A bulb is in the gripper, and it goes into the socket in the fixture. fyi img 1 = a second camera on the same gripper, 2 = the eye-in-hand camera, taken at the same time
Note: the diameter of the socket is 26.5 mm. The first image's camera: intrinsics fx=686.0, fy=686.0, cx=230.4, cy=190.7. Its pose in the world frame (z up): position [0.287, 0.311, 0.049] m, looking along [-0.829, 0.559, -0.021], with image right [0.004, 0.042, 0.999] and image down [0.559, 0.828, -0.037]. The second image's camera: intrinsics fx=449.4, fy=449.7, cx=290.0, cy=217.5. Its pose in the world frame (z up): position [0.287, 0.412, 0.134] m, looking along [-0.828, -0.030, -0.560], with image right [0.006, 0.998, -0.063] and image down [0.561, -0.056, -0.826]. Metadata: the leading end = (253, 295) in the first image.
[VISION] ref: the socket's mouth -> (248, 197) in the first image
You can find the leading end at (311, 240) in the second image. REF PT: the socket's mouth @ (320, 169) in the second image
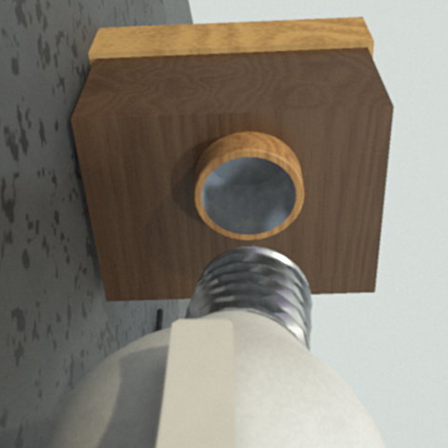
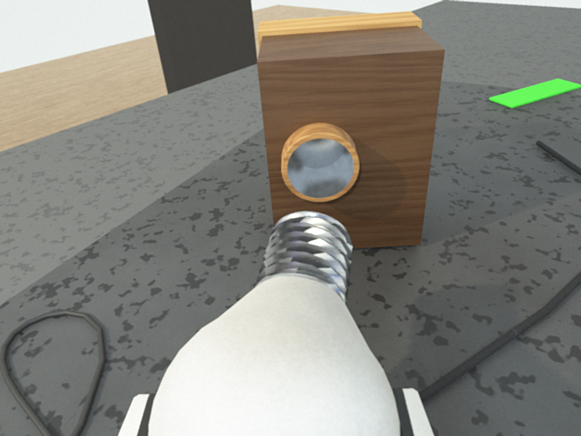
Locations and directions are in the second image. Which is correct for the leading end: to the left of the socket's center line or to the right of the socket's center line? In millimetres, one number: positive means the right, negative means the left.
-5.6
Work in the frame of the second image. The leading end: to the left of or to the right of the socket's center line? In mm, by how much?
5.6 mm left
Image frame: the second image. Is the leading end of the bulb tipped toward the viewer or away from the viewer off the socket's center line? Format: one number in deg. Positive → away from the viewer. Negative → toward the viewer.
-7
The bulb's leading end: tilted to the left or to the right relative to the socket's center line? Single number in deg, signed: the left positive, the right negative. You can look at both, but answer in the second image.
-11
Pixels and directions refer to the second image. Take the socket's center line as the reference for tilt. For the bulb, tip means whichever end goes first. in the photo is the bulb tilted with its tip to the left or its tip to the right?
right
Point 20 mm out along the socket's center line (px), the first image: (250, 241)
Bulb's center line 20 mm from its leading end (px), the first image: (243, 350)
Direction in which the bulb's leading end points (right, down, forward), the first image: [0.13, -0.40, 0.91]
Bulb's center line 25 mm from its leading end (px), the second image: (298, 305)
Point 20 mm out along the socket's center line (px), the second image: (323, 195)
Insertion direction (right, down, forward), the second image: [-0.01, -0.56, 0.83]
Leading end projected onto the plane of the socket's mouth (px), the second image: (306, 170)
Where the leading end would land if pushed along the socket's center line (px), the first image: (248, 180)
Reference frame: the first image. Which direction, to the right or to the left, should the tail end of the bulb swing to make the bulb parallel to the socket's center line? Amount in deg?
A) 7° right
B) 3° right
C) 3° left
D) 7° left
A
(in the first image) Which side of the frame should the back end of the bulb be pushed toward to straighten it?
Right
